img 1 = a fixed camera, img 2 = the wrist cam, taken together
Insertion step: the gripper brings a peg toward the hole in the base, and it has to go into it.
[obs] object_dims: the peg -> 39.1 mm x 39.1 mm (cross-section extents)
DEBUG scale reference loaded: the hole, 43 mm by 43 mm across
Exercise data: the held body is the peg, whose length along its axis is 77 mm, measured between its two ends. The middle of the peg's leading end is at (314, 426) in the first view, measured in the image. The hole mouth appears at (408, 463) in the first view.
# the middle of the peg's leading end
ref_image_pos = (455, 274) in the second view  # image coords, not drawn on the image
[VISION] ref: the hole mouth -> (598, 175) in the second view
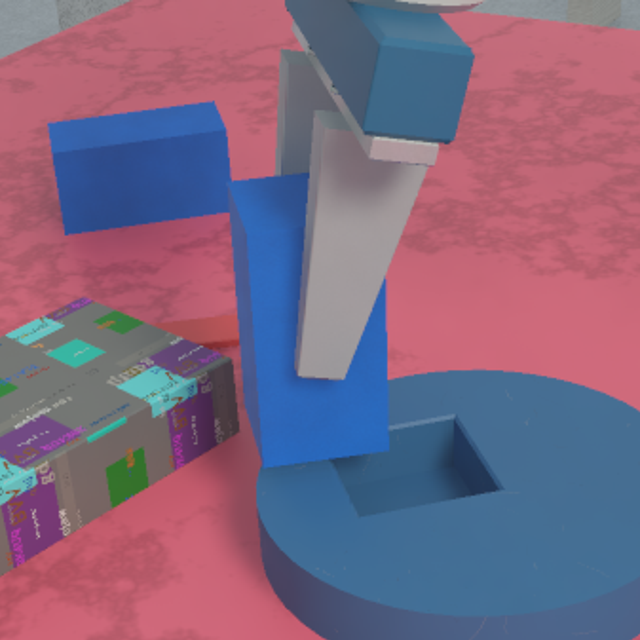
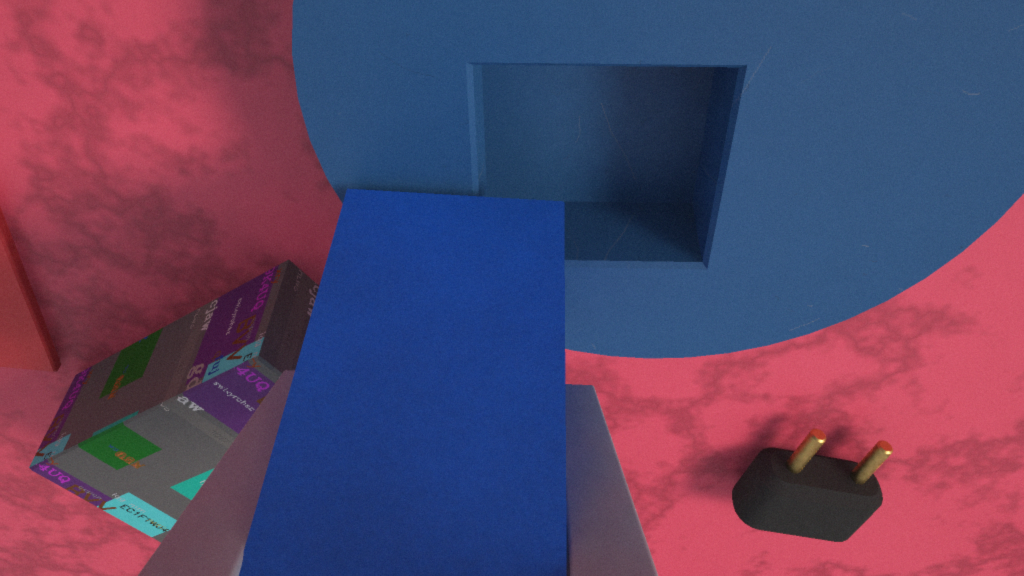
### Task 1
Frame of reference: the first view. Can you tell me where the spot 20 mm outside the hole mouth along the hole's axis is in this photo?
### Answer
(407, 407)

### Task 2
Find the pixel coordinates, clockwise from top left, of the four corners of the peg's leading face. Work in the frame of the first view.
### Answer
(244, 404), (361, 388), (389, 450), (263, 468)

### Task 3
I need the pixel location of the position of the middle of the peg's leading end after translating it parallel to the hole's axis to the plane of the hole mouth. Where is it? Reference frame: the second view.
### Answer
(456, 267)

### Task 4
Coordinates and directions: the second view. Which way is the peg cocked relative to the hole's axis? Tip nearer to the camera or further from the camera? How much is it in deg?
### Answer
Further, 1.0°

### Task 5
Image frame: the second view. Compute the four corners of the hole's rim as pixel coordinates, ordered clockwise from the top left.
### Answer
(472, 67), (739, 70), (702, 265), (481, 262)

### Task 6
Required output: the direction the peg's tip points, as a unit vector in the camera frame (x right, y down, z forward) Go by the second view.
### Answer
[0.03, -0.68, 0.73]

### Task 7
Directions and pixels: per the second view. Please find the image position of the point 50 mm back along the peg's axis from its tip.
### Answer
(428, 495)

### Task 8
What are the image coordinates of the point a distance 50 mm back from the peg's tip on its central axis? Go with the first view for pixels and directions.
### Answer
(307, 284)

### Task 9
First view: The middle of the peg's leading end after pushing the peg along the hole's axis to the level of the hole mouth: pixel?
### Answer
(314, 432)

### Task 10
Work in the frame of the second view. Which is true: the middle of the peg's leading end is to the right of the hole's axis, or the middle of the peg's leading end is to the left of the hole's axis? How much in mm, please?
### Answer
Left, 25.7 mm

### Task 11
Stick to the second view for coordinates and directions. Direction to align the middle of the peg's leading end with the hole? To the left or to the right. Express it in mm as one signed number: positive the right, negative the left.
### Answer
25.7

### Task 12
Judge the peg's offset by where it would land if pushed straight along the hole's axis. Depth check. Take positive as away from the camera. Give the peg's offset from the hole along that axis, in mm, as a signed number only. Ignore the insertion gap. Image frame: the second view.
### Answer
+23.7

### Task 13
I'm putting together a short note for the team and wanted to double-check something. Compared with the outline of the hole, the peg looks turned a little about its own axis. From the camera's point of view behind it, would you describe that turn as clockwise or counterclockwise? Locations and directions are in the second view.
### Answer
Clockwise

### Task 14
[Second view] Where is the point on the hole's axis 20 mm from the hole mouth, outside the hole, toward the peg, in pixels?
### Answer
(602, 251)
